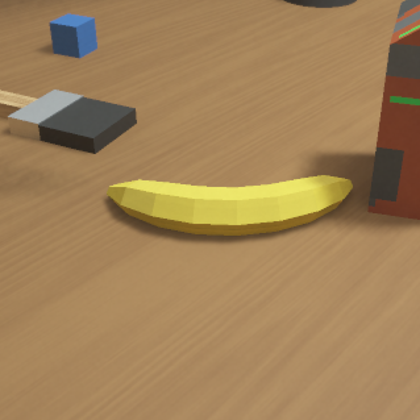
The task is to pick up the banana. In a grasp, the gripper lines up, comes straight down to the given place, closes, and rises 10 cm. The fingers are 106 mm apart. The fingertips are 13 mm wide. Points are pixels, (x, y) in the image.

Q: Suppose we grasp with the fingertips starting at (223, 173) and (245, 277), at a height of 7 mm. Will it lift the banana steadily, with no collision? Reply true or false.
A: true
